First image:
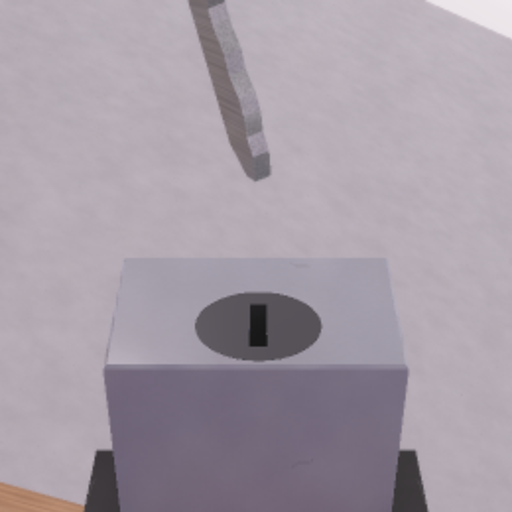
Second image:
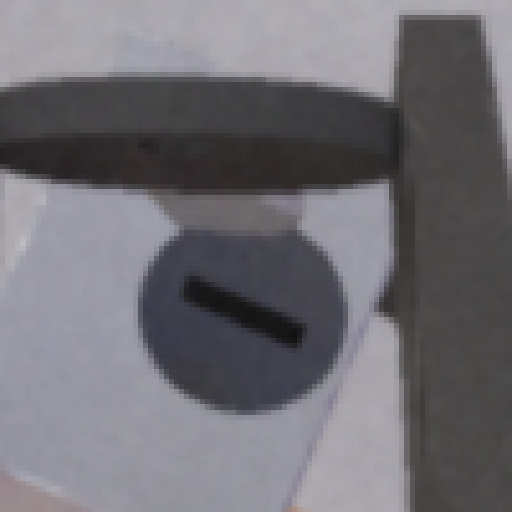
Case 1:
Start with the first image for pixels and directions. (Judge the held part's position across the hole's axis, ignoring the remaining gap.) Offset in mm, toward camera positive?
-1.3 mm
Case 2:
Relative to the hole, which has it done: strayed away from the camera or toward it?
away
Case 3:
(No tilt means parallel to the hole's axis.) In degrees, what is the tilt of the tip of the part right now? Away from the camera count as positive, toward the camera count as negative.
-6°
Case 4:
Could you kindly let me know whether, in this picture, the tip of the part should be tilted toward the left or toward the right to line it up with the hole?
The tip should be tilted toward the left.
